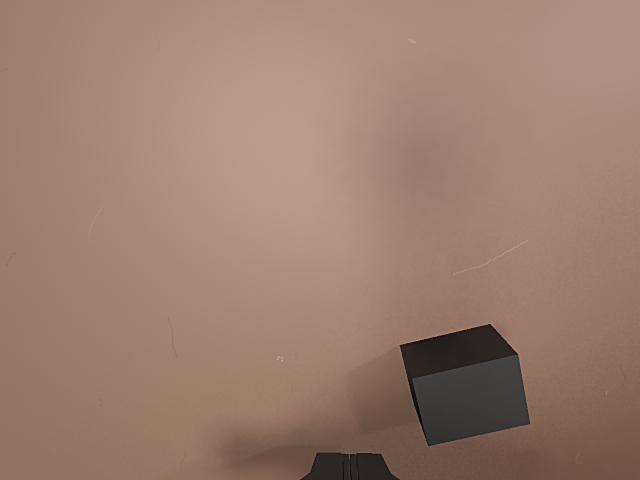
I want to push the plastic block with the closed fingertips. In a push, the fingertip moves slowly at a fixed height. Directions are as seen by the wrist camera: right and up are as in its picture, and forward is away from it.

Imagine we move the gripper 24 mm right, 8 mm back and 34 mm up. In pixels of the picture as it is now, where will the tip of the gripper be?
[426, 371]

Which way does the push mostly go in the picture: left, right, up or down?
up

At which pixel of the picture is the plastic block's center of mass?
[460, 382]

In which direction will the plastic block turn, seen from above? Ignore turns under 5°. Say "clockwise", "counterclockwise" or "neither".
clockwise

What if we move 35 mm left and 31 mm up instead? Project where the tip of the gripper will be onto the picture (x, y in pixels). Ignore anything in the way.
[240, 372]
